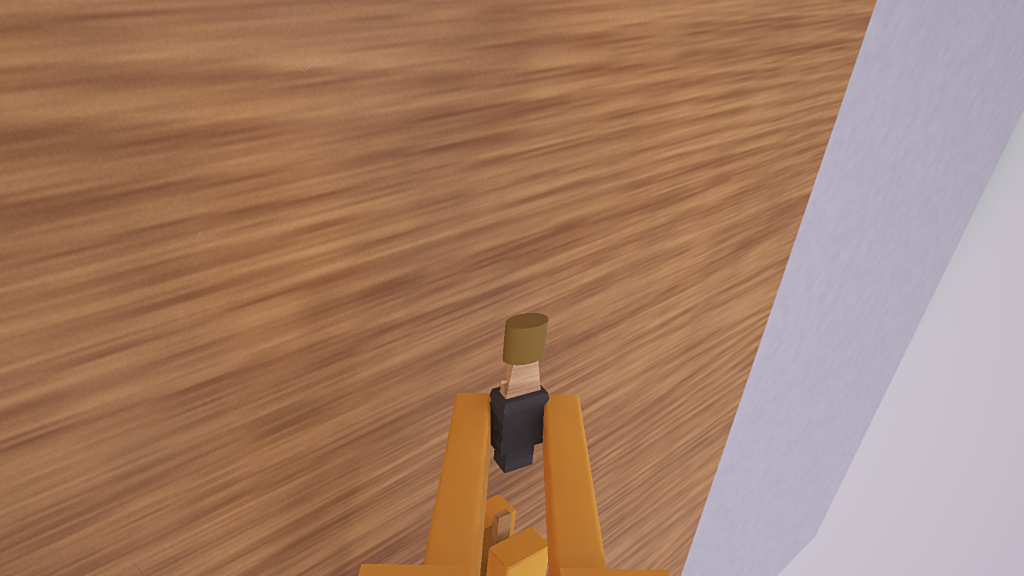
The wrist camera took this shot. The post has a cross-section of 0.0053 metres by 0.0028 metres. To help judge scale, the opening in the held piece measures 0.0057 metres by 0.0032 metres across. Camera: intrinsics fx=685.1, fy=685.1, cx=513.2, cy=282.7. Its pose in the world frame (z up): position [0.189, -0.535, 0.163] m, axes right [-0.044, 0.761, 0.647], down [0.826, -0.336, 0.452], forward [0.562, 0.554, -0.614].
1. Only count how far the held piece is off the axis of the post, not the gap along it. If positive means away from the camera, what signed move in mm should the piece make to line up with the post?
+2.1 mm

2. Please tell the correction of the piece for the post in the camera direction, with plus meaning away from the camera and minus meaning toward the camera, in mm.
+2.1 mm

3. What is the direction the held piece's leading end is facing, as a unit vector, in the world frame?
[0.99, -0.11, 0.08]

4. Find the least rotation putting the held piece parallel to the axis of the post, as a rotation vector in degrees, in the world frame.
[0, -1, -2]

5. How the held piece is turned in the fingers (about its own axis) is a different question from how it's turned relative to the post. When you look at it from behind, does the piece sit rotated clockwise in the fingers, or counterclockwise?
counterclockwise

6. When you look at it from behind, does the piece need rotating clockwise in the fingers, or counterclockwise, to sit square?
clockwise

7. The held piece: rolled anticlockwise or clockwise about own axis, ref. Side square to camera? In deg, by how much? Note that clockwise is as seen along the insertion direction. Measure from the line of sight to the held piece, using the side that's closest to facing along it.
anticlockwise, 34°

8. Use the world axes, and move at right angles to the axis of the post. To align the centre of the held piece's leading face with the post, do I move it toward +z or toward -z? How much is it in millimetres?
-z, 2.3 mm

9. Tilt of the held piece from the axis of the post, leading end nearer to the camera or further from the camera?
further

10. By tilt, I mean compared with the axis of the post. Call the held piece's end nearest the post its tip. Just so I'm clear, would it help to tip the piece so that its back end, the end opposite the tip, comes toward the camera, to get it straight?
No

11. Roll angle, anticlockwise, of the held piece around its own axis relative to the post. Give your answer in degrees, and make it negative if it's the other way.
-8

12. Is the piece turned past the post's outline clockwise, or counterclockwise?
clockwise

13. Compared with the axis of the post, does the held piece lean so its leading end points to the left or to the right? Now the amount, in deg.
right, 1°

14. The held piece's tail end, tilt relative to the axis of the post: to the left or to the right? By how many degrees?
left, 1°
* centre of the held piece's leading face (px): x=512, y=462
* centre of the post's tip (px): x=502, y=513
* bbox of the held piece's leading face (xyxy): [492, 450, 532, 474]
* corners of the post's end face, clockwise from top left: x=493, y=514, x=506, y=507, x=512, y=513, x=498, y=519
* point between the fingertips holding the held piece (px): x=517, y=419
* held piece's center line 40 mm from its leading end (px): x=524, y=346

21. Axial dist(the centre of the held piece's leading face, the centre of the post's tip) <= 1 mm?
no
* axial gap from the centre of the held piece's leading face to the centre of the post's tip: 22.1 mm
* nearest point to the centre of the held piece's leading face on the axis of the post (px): x=509, y=457
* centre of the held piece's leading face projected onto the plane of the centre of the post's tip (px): x=506, y=518
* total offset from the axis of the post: 2.4 mm
